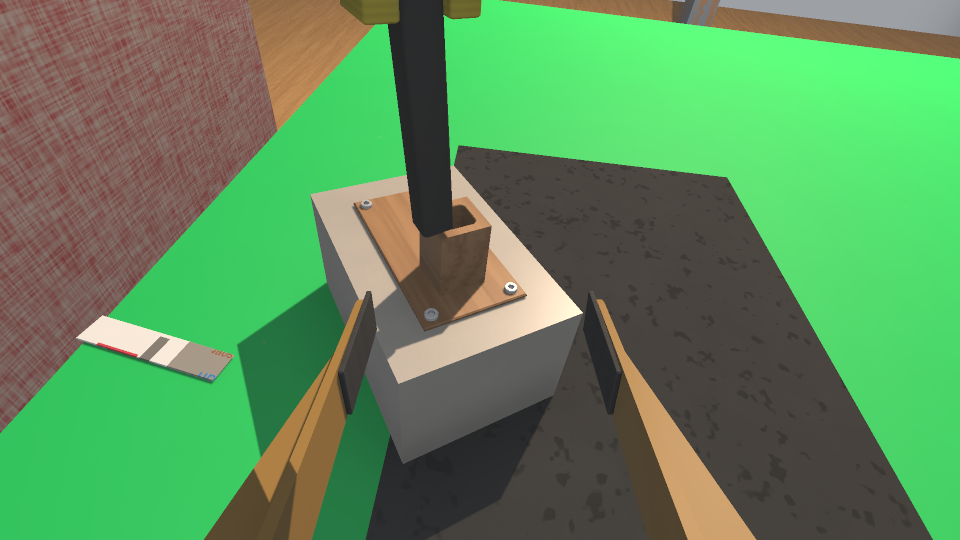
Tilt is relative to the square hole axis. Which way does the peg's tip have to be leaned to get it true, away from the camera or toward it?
Toward

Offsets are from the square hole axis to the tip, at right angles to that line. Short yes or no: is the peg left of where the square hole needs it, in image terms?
Yes

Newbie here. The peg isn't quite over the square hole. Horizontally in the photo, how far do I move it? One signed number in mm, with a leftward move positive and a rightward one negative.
-9.0 mm

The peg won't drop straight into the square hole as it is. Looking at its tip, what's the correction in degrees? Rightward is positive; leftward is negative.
-5°

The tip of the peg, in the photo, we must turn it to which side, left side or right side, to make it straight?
left

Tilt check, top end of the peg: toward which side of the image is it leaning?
Left

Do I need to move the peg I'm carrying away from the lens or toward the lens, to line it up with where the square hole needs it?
I need to move it away from the lens.
